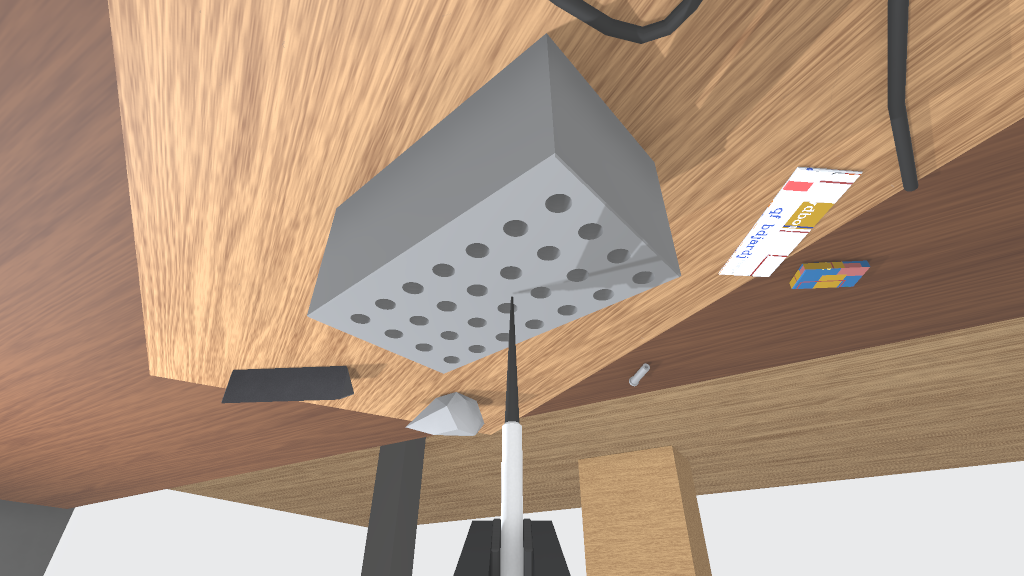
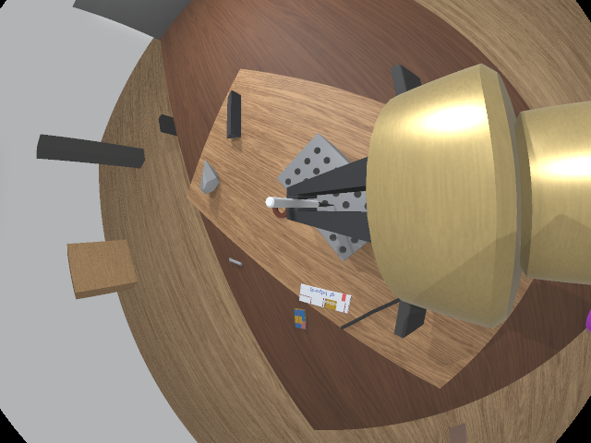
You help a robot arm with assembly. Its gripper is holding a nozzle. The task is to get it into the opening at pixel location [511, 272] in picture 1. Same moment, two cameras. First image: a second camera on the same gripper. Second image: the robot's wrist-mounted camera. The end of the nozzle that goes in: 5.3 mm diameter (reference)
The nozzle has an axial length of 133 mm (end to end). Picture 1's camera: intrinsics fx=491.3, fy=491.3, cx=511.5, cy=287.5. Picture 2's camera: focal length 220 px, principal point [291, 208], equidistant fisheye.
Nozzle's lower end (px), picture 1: [512, 297]
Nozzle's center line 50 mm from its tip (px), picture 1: [512, 412]
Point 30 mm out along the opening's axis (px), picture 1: [511, 339]
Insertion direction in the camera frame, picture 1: [0.00, -0.83, 0.56]
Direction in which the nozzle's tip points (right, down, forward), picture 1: [0.00, -0.83, 0.56]
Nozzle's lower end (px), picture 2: [333, 205]
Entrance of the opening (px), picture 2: [346, 204]
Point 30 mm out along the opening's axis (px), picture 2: [338, 204]
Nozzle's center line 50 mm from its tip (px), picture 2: [317, 204]
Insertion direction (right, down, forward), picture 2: [0.49, 0.00, 0.87]
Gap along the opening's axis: 0.18 cm
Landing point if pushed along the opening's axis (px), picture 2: [334, 205]
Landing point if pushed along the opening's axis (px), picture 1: [512, 293]

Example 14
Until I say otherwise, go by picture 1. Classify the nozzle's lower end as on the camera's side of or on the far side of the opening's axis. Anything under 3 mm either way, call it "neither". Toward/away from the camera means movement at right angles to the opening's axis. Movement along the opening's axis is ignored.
Far side

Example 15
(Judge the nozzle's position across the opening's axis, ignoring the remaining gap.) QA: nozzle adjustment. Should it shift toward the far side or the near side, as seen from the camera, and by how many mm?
Near side, 14.8 mm

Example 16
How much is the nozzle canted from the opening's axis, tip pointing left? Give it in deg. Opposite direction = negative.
0.0

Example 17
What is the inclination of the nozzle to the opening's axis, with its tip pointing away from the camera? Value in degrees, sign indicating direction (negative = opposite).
0.0

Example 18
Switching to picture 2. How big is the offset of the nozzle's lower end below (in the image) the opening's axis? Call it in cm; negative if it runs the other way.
0.13

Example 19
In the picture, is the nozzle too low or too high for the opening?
It's too low in the picture.
